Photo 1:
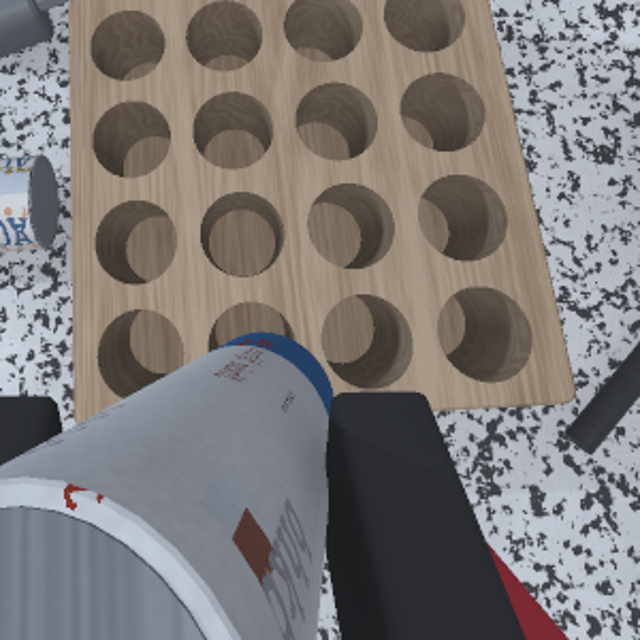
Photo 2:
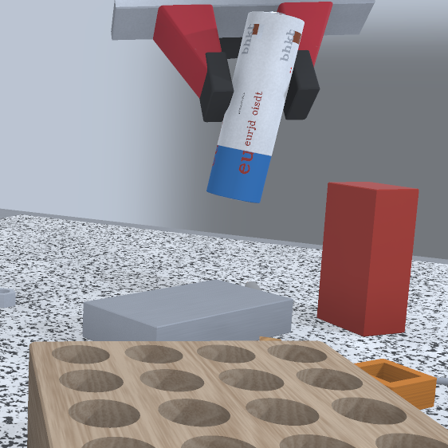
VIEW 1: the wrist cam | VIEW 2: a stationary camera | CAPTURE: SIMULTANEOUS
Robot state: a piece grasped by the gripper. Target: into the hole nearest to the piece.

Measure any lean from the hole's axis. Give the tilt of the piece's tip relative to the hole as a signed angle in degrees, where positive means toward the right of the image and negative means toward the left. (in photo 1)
+10°

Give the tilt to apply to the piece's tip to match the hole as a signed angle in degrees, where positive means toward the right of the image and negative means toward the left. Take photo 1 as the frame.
-10°

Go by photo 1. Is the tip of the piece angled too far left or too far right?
Too far right

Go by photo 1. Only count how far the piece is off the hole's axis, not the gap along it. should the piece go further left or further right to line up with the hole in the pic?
further left
